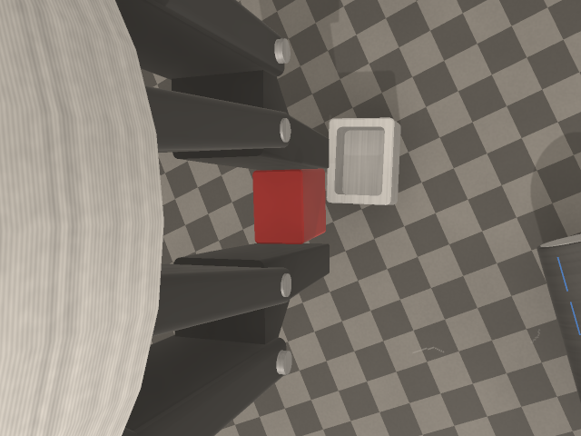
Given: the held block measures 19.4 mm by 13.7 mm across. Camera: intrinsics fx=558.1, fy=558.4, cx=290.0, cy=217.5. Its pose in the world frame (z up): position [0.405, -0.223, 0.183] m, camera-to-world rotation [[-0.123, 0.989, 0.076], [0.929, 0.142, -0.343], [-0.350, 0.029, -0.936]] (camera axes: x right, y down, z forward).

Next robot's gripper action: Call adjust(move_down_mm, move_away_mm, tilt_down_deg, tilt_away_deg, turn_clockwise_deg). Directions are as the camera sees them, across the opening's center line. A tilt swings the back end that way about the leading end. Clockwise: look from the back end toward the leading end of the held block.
adjust(-13.7, -14.8, -3, 4, 3)
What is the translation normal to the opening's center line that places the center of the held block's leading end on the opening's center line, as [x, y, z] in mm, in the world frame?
[-13.8, 14.7, 0.0]
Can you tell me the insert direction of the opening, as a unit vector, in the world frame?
[0.00, 0.00, -1.00]
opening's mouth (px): (359,161)
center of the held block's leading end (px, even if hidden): (303,200)
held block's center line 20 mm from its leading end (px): (283,205)
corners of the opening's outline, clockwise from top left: (336,126), (384,126), (381,195), (334,194)
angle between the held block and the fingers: 5°
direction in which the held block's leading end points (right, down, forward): [0.30, -0.10, 0.95]
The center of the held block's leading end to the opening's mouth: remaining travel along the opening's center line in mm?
Can't tell exactly from nearly end-on: about 0 to 7 mm. A side view would help.
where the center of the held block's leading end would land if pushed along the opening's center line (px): (306,200)
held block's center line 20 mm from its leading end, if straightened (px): (279,200)
